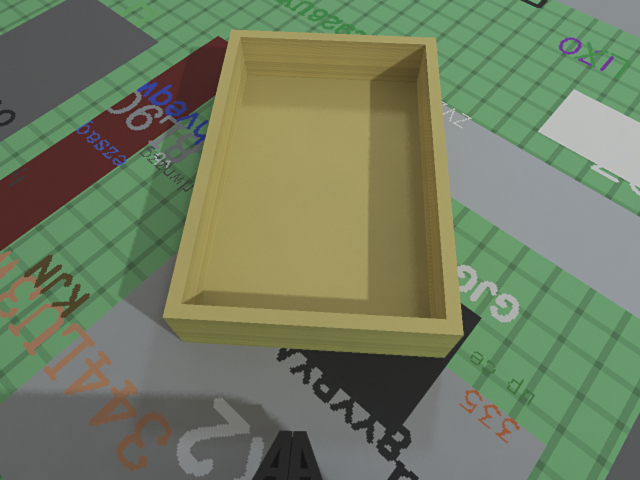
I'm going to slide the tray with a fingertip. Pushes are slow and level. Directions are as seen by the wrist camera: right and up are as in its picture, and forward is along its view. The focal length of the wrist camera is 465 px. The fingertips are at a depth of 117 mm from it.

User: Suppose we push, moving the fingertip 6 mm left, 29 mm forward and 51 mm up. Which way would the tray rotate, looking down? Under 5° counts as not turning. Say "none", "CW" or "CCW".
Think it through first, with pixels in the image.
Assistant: The push goes from (293, 450) to (278, 246).
In the image, it goes mostly up.
The center of mass is at (323, 179).
The push's line passes left of the center of mass.
Pushing up, left of the center of mass, turns it clockwise.
Answer: CW

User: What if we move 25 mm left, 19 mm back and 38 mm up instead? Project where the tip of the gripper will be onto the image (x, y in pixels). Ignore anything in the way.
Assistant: (166, 310)
